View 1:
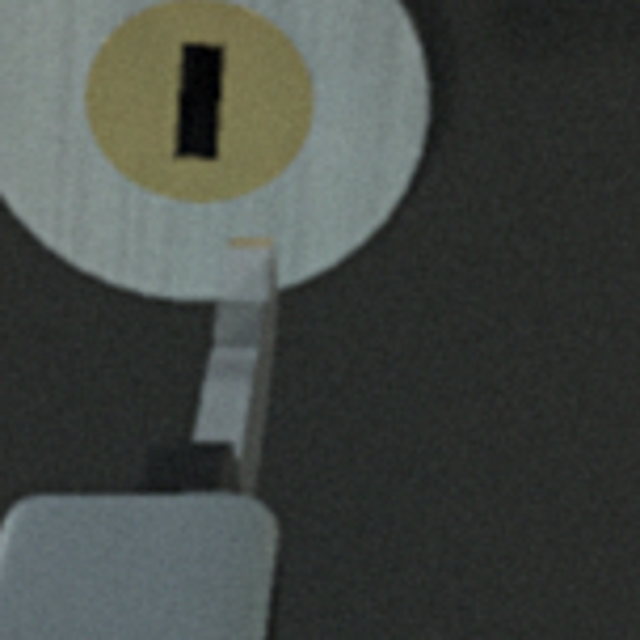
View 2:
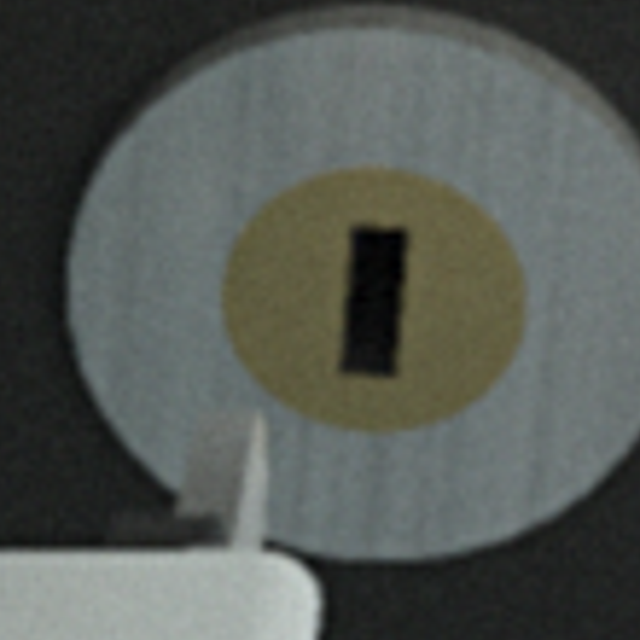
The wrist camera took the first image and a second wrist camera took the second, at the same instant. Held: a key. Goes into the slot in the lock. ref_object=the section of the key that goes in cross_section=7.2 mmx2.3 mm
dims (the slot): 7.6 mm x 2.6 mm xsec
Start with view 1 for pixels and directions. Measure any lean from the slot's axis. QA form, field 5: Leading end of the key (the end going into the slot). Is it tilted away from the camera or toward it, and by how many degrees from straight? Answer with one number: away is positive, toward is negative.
-10°

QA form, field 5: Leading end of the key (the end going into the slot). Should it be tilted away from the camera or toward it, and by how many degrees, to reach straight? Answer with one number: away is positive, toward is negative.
10°

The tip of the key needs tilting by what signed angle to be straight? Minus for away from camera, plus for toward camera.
-10°

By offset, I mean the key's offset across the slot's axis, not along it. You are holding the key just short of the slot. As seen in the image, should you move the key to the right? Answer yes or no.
No

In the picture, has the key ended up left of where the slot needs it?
No

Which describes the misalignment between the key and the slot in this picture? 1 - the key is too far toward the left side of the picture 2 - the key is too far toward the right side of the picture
2

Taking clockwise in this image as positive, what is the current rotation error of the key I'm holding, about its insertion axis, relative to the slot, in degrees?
-6°

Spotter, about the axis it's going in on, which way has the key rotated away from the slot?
Counterclockwise

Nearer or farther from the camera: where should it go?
nearer

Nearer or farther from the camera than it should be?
farther
